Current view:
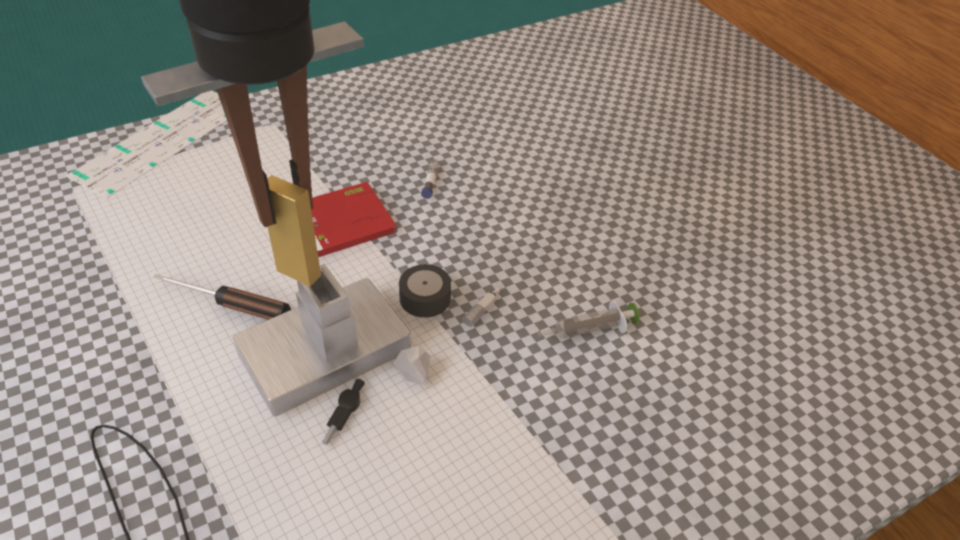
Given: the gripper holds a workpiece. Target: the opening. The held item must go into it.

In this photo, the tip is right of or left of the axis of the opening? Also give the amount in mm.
Left, 14.9 mm
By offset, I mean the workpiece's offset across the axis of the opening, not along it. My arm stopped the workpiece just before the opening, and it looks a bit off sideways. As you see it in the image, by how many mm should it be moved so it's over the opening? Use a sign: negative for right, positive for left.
-14.9 mm
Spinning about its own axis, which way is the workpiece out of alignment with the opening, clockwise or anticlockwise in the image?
It's out anticlockwise.
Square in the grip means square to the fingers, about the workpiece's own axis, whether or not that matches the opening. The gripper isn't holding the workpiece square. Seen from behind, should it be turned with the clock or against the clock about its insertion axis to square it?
It should be turned with the clock.
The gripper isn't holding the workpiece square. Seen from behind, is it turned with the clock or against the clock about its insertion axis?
It's turned against the clock.
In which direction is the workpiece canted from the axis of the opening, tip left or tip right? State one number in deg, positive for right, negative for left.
0
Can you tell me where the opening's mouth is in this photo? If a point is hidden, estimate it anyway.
(322, 285)
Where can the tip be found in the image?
(299, 273)
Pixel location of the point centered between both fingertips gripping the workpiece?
(287, 216)
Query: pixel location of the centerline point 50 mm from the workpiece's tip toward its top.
(289, 223)
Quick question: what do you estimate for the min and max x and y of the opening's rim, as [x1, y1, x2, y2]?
[303, 269, 340, 302]
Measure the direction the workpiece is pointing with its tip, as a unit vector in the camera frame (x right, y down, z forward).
[-0.04, 0.69, 0.72]
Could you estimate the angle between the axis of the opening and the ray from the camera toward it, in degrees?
44 degrees
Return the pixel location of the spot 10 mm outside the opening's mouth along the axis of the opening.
(320, 276)
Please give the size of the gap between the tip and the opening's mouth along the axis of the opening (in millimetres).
14.0 mm
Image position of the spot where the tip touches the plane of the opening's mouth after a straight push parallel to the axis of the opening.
(301, 286)
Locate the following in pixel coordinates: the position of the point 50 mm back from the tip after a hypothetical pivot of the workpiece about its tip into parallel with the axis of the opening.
(289, 223)
